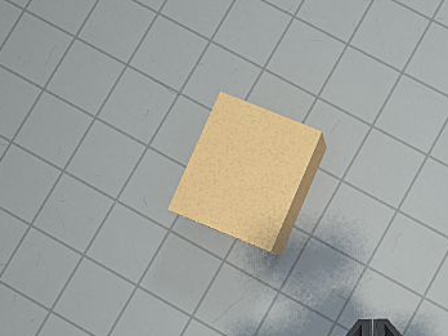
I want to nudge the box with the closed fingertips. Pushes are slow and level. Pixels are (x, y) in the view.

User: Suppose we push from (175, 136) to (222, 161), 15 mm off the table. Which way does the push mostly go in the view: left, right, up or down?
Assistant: right

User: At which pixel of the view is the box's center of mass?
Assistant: (251, 177)

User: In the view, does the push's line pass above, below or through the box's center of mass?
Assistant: Through it

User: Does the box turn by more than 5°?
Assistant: No
